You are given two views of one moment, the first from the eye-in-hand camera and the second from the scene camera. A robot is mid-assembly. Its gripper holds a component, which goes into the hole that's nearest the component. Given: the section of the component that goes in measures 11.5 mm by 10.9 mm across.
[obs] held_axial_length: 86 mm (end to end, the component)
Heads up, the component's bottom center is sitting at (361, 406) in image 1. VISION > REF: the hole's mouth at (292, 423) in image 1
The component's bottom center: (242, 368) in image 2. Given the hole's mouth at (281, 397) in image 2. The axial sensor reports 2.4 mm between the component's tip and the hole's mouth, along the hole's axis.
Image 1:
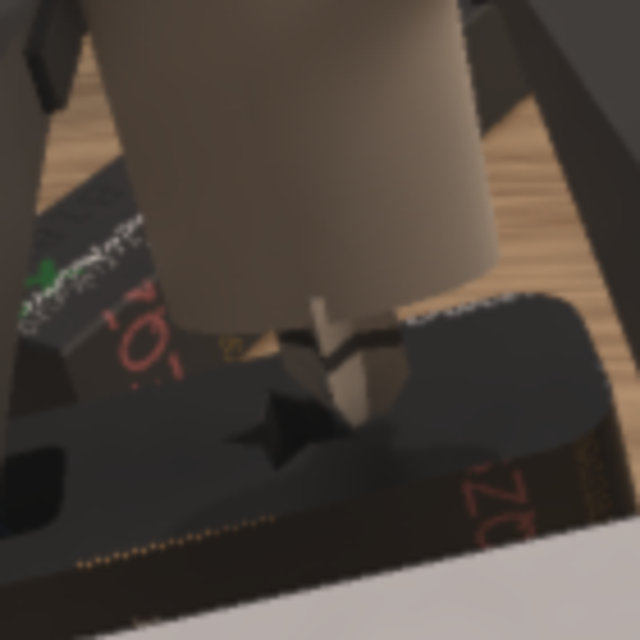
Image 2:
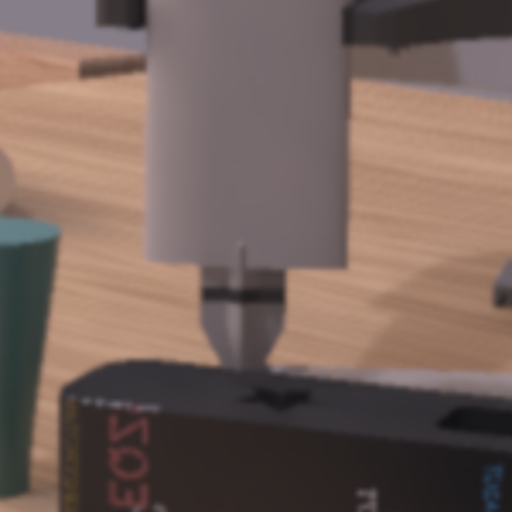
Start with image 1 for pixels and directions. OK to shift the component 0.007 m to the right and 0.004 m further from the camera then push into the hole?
Not yet. That move goes the wrong way. Swing the component's top 2 deg to the left and 7 deg further from the camera, pivoting on its bottom. Shift the component 0.007 m to the left and 0.004 m further from the camera. Then guide it straight in.

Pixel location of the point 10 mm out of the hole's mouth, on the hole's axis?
(265, 334)

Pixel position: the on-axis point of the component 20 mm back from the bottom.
(320, 229)

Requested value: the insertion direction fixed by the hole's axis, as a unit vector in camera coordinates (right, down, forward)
[0.26, 0.91, 0.33]

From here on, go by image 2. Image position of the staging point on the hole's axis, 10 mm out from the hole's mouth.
(283, 323)

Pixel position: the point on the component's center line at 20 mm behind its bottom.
(245, 218)

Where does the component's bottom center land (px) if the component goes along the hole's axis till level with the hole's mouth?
(242, 386)

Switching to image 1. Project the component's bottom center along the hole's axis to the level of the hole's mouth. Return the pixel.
(368, 428)

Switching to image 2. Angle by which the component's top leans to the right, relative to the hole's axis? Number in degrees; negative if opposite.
0
